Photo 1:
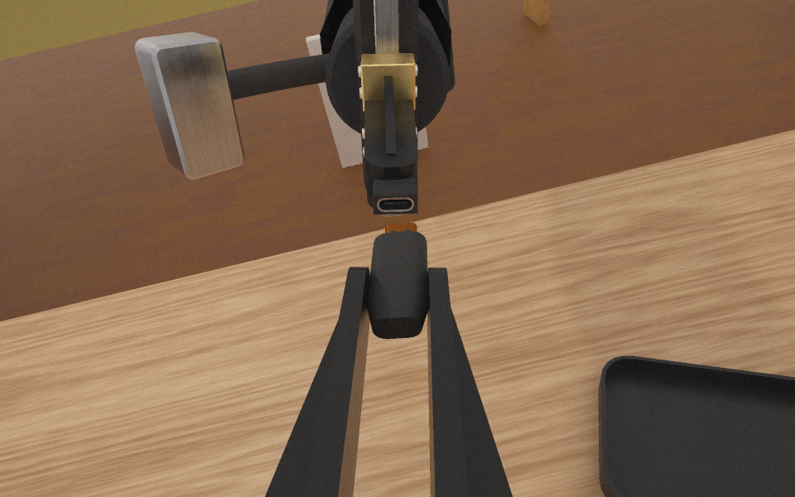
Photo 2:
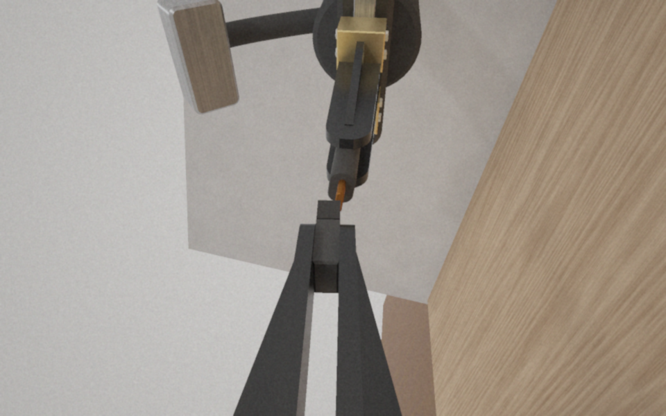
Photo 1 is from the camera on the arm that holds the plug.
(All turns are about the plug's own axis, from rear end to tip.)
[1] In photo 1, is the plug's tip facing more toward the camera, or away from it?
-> Away
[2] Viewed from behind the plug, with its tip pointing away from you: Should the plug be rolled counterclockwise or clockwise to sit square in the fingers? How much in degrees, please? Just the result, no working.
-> Clockwise, 7°
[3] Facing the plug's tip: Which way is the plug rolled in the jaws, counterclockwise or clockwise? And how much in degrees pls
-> Clockwise, 7°
